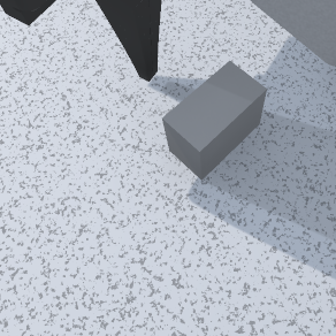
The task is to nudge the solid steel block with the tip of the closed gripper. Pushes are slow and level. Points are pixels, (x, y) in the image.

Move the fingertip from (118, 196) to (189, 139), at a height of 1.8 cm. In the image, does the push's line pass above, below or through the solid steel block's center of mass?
Through it

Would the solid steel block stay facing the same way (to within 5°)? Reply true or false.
true
